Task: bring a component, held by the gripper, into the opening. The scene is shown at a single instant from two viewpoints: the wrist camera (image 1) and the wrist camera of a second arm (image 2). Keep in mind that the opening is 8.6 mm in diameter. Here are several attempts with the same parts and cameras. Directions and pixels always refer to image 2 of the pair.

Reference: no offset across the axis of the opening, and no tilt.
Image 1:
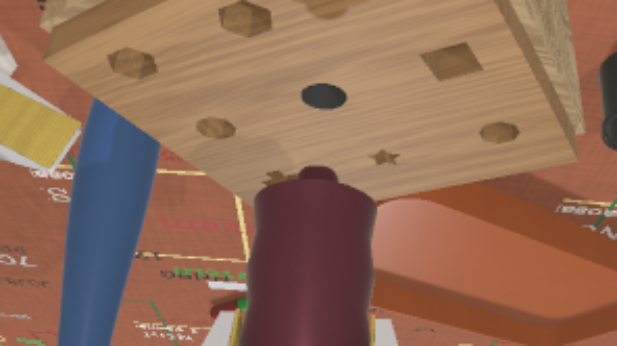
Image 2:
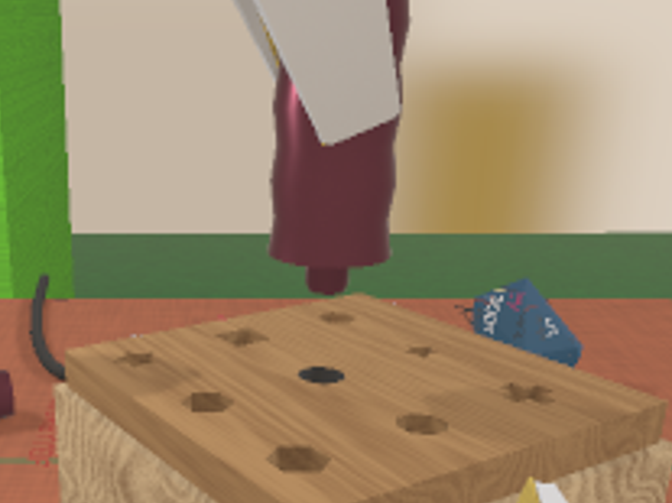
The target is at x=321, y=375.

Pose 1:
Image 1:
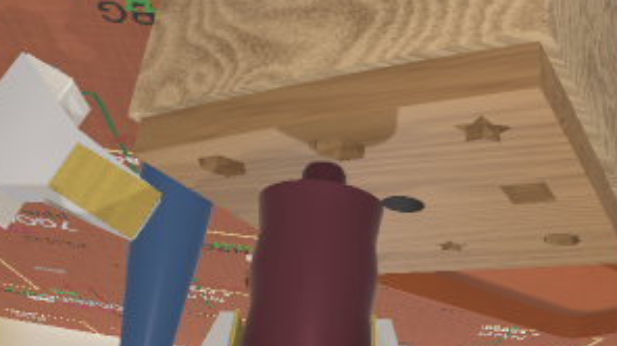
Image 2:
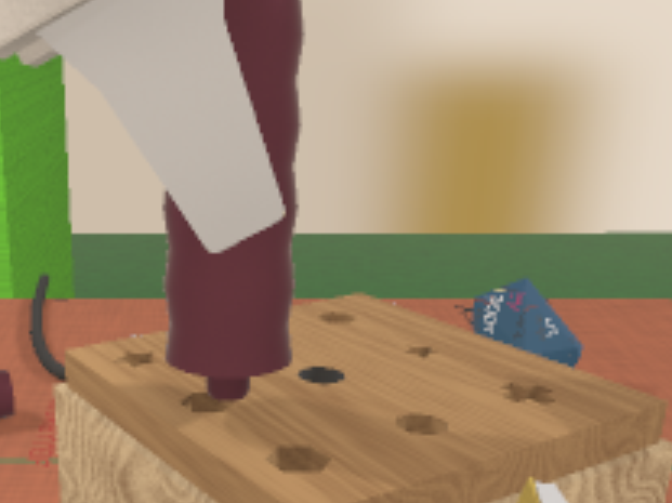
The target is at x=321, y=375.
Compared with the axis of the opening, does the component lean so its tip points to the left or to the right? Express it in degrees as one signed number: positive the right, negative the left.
0
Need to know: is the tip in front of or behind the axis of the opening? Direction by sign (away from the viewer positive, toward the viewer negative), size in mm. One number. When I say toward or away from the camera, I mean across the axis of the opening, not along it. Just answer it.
-16.9

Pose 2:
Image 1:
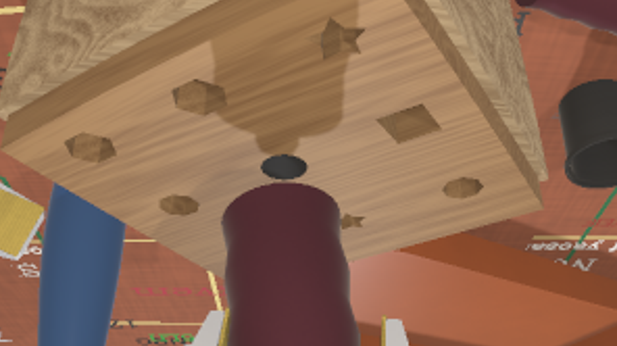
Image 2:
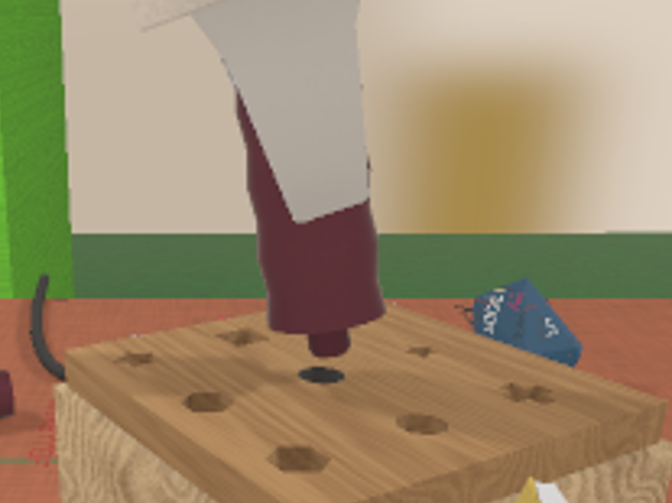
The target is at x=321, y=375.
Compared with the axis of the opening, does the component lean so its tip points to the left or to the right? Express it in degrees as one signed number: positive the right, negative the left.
10
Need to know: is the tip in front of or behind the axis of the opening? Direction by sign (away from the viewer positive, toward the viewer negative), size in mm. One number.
-0.9

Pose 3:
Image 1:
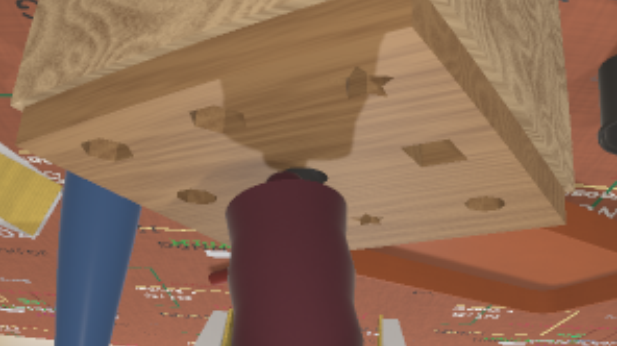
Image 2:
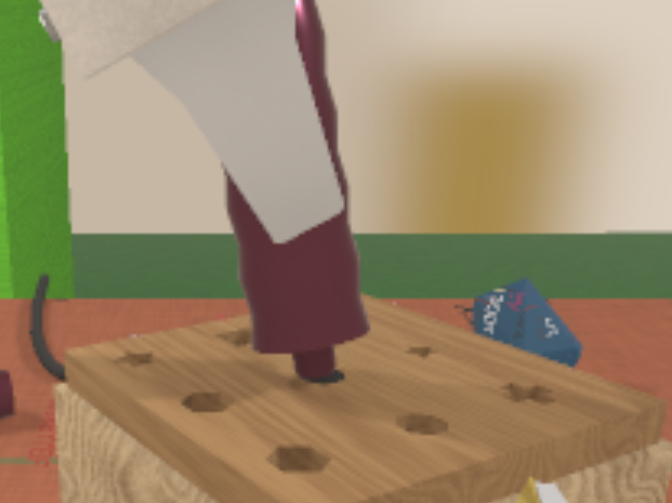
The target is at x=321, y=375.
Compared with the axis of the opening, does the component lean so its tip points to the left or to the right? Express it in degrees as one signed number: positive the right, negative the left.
12
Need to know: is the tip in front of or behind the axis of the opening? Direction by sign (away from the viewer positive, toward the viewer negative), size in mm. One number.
-3.7

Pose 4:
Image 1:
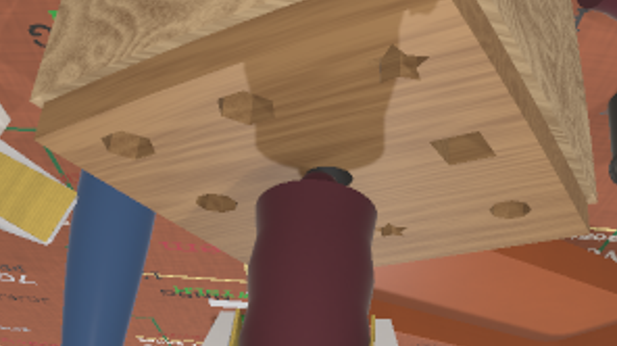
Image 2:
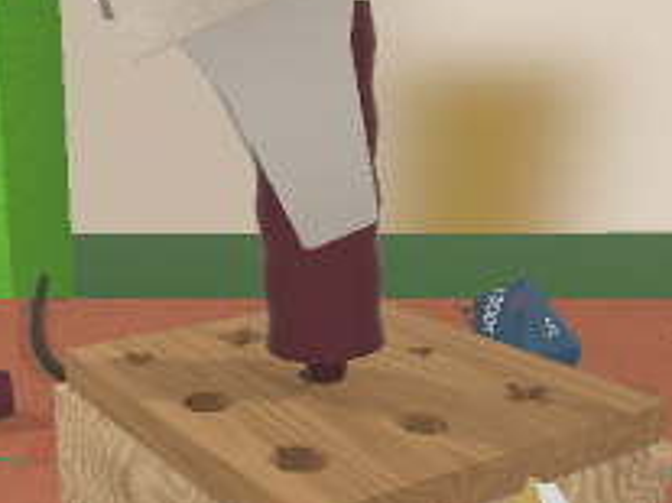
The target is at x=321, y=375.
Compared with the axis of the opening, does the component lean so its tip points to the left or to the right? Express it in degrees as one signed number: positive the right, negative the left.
6
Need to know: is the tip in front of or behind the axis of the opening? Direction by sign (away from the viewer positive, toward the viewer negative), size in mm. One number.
-1.6
